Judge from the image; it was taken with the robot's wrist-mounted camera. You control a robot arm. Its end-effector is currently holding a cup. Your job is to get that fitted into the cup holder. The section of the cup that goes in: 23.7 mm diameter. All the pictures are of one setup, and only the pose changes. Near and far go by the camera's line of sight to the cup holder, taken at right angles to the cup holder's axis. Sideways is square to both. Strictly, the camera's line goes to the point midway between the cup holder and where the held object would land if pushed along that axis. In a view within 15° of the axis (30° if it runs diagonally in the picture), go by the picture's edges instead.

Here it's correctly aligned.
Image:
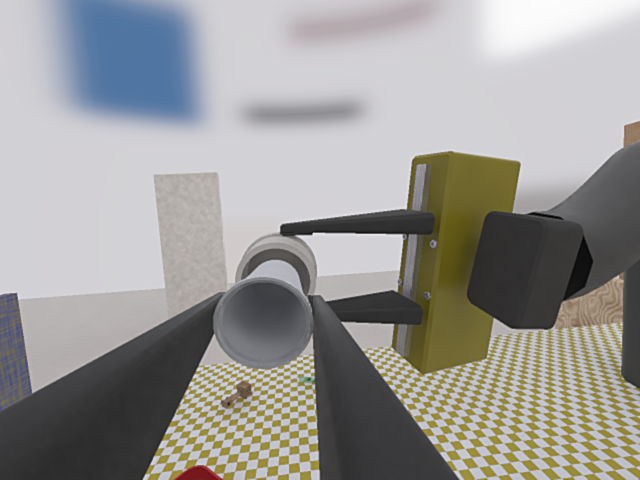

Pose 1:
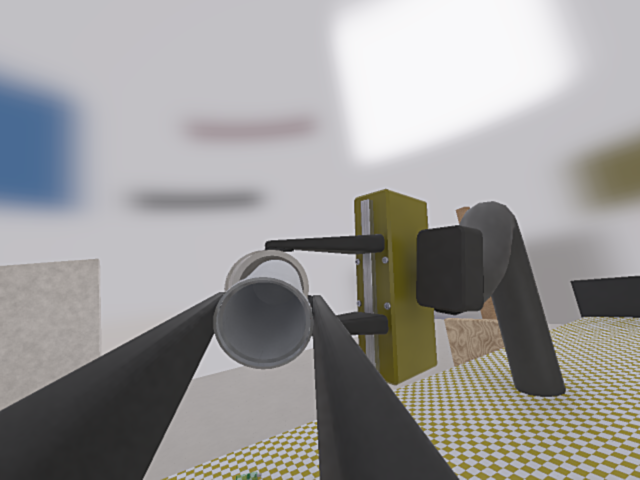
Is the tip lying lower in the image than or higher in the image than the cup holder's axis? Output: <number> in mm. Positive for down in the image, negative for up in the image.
-3.0
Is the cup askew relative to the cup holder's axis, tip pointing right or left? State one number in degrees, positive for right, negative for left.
18
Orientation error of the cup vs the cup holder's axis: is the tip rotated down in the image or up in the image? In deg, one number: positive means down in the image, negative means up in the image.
-18
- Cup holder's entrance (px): (272, 289)
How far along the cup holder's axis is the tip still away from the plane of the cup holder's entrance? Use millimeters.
Hard to tell from nearly end-on: about 1 to 17 mm. A look from the side would settle it.

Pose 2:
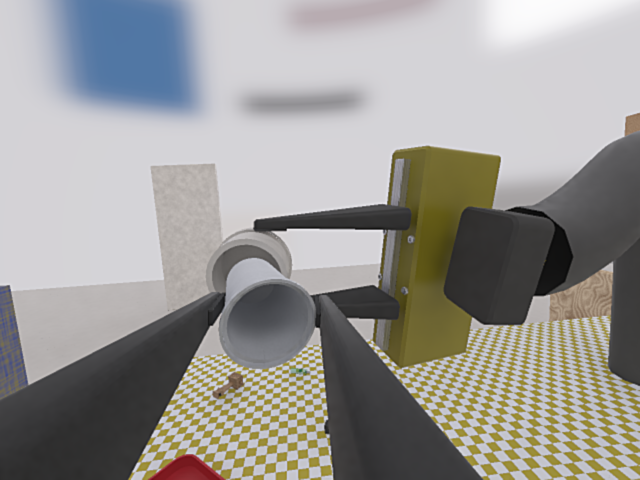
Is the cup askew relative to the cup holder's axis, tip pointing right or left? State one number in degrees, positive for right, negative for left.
-17
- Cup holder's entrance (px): (247, 278)
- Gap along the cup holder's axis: 4.3 mm

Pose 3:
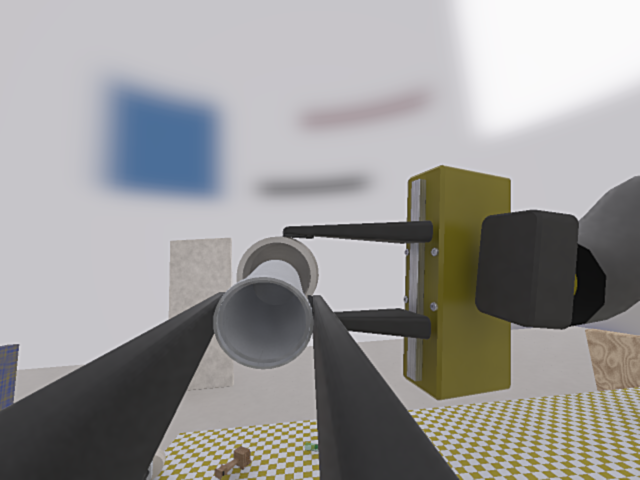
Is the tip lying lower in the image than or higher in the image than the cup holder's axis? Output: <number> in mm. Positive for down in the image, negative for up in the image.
3.1
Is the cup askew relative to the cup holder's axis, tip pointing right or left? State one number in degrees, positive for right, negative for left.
-2
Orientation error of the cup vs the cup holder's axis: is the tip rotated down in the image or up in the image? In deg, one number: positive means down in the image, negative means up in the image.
-14
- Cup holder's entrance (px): (276, 276)
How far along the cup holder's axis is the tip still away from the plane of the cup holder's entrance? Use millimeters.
Hard to tell from nearly end-on: about 0 to 13 mm. A look from the side would settle it.

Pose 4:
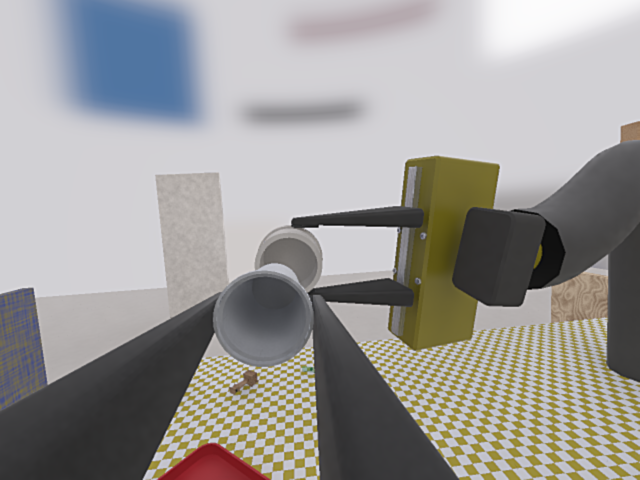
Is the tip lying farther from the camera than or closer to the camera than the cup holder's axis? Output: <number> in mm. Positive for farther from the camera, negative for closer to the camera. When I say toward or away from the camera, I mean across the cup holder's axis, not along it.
3.9
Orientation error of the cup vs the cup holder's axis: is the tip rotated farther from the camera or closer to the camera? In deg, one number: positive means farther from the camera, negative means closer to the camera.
5
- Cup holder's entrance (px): (288, 266)
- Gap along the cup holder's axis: 28.7 mm

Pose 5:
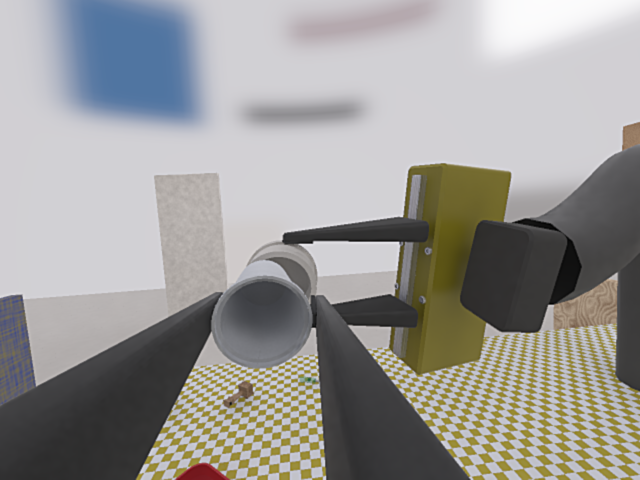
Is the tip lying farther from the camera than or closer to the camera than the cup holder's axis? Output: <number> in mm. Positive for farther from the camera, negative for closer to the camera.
-3.8
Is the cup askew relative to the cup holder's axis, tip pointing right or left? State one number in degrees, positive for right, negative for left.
-7
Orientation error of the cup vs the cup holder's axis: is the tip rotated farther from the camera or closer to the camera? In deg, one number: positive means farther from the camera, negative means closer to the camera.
3
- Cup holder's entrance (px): (279, 288)
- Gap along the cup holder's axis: 10.1 mm

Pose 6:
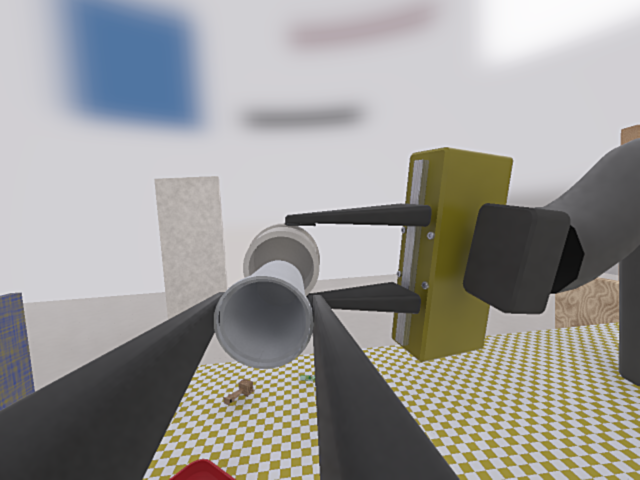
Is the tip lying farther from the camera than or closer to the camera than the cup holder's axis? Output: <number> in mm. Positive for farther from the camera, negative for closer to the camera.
4.9
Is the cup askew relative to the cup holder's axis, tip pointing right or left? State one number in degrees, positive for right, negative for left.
2
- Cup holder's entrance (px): (281, 268)
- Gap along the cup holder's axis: 10.8 mm

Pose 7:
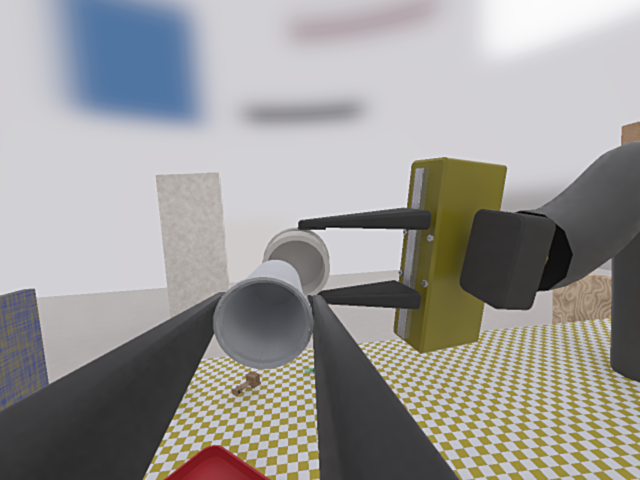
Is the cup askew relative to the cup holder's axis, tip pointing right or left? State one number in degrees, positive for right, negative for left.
0
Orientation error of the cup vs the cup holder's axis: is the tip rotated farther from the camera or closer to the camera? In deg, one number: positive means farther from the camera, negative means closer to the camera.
0
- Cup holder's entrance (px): (296, 269)
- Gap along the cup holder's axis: 26.5 mm
